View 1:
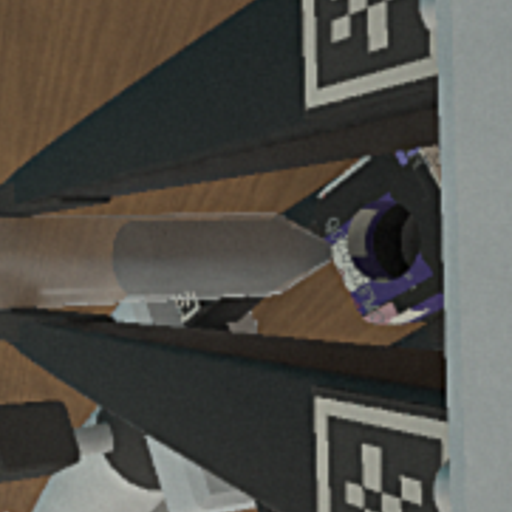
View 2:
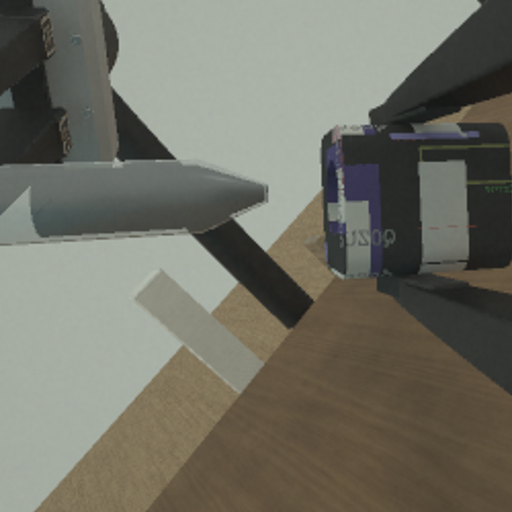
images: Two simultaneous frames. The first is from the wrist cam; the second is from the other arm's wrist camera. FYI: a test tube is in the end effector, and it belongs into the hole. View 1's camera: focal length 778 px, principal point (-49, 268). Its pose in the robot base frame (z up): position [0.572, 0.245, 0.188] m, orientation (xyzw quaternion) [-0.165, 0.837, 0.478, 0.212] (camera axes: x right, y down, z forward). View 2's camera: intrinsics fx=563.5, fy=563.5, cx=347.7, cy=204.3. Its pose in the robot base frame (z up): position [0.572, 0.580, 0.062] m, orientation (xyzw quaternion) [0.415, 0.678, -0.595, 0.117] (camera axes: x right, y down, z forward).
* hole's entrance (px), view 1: (381, 241)
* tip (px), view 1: (327, 252)
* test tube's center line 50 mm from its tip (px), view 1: (171, 257)
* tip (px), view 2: (267, 192)
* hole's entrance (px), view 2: (332, 197)
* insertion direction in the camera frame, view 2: [0.98, -0.05, 0.19]
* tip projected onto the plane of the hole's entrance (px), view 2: (333, 190)
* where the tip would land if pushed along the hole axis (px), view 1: (380, 251)

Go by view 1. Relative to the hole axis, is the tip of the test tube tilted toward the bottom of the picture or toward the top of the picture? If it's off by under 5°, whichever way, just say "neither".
neither

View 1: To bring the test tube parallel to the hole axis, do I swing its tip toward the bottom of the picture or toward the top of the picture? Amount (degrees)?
down, 0.9°

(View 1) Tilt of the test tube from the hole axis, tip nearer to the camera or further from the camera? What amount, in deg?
nearer, 2.5°

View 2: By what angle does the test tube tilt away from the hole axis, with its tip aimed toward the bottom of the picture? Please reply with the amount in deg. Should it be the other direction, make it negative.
-0.4

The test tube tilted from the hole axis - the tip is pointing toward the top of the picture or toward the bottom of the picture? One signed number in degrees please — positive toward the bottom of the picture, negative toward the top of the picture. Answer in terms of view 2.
-0.4
